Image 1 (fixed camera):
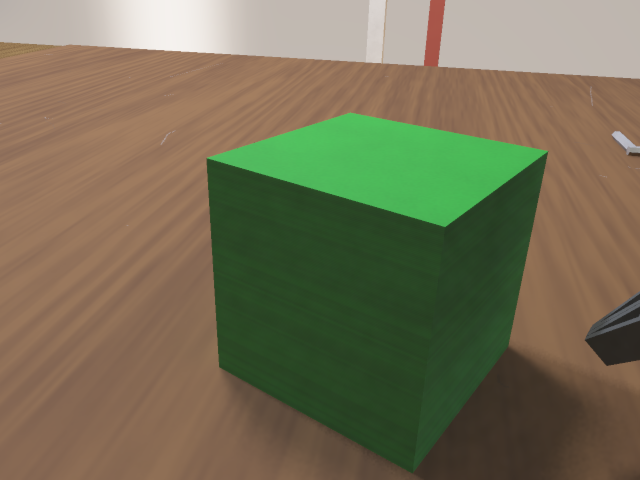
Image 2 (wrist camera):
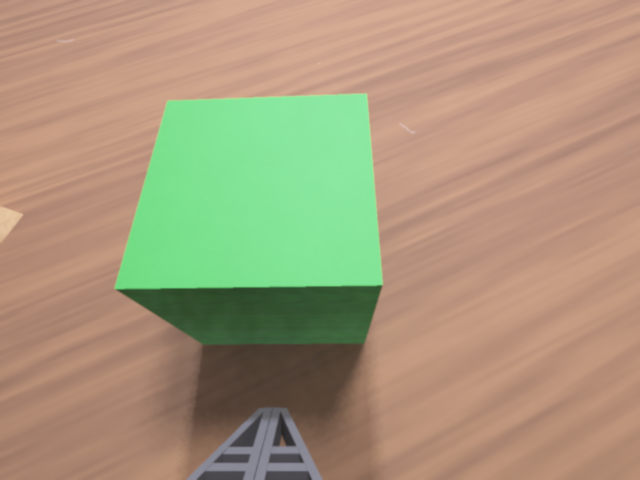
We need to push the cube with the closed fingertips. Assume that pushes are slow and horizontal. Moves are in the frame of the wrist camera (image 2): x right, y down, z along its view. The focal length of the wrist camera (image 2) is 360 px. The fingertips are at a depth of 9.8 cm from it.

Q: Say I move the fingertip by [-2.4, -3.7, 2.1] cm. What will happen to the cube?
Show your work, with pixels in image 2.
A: The push goes from [273, 419] to [210, 275].
In image 2, it goes mostly up.
The center of mass is at [275, 233].
The push's line passes left of the center of mass.
Pushing up, left of the center of mass, turns it clockwise.
Answer: It slides, and turns clockwise by about 20° (seen from above).
